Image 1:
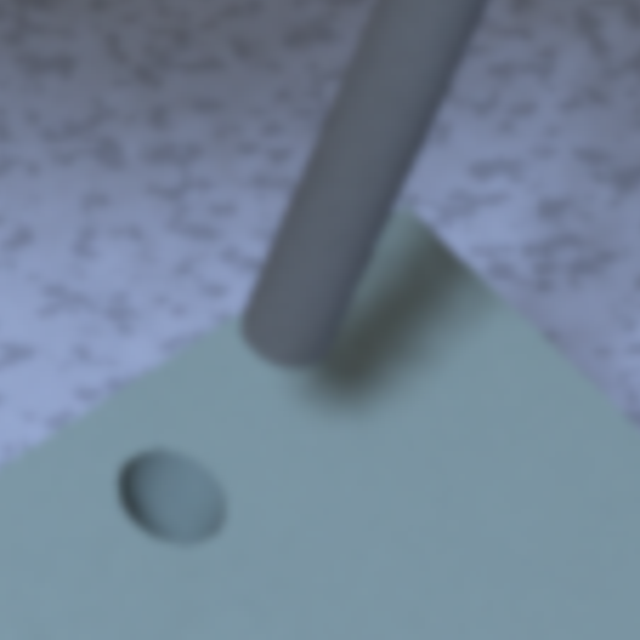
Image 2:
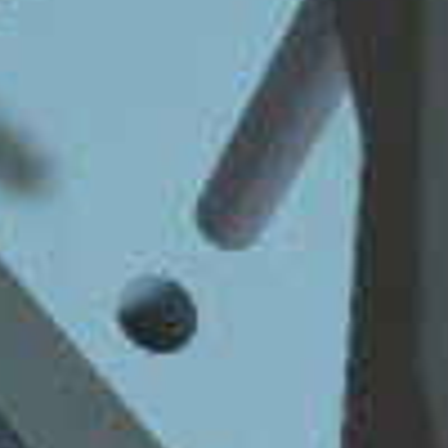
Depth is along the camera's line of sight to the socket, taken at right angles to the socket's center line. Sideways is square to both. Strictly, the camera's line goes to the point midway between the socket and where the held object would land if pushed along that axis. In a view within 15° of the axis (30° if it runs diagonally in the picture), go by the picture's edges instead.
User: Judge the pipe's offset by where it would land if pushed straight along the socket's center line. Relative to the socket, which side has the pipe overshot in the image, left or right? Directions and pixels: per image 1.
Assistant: Right
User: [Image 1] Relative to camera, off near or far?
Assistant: Near
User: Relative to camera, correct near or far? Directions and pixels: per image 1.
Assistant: Far
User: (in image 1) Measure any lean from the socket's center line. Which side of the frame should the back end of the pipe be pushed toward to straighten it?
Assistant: Right
